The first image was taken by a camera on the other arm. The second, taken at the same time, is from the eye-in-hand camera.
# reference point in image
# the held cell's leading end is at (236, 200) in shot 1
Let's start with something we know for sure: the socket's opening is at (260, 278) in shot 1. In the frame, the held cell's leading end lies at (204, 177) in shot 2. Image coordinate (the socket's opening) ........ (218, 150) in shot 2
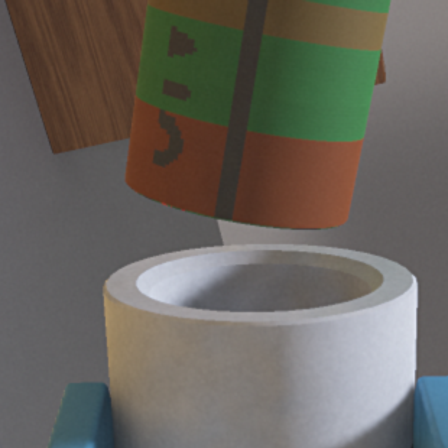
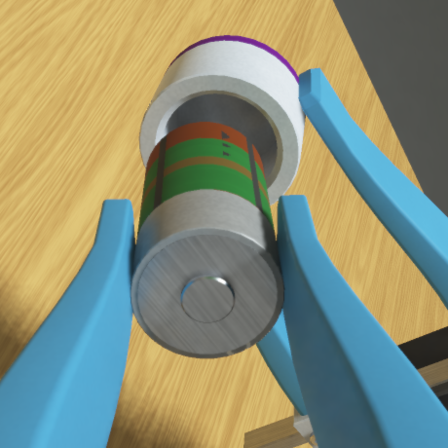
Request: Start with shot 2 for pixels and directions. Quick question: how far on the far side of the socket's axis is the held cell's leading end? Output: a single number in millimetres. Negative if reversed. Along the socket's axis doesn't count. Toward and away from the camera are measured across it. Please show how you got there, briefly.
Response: Shot 2: tip at (204, 177), socket at (218, 150)
Shot 1: tip at (236, 200), socket at (260, 278)
Let g be the gap along the axis, d the offset away from shot 2's camera, and s the offset to the right in shot 2
s ≈ -1.2 mm
In shot 2 it looks 6.5 mm out along the axis: 0.48 g + 0.88 d + 0.01 s = 6.5
In shot 1 it looks 9.0 mm out along the axis: 0.97 g - 0.16 d - 0.19 s = 9.0
Solving: g = 9.4 mm, d = 2.3 mm
Final answer: 2.3
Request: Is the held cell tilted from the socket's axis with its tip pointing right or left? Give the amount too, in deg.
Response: 8° left
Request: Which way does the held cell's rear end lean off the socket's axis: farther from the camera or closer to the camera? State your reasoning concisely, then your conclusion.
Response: Tip at (204, 177)
50 mm back along its center line: (207, 296)
If it were straight, that would be at (159, 319)
The difference has a component of 31.8 px closer to the camera
At about 4.6 px/mm, that's 31.8 / 4.6 = 6.9 mm
Its rear end leans asin(6.9 / 50) = 8° that way, so its tip points farther from the camera
Final answer: closer
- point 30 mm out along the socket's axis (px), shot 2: (197, 219)
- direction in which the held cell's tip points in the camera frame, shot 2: [-0.06, -0.47, 0.88]
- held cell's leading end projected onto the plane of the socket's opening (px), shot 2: (211, 157)
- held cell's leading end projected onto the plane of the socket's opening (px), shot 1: (239, 280)
